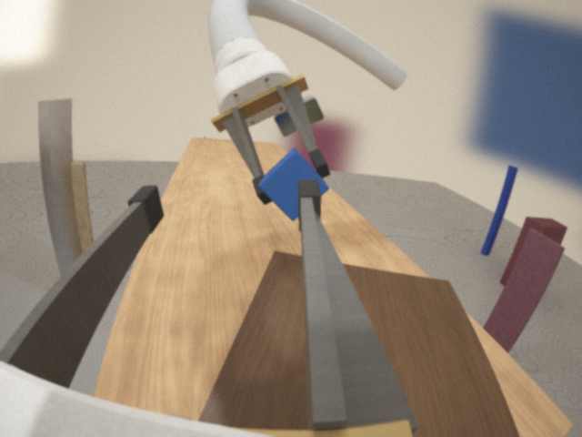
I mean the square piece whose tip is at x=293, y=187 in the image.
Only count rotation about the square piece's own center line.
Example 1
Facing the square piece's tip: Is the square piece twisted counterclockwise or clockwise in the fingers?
counterclockwise
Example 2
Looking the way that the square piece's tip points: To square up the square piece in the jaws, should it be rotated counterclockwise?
yes
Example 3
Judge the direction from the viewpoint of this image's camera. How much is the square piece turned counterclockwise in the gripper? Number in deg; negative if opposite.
18
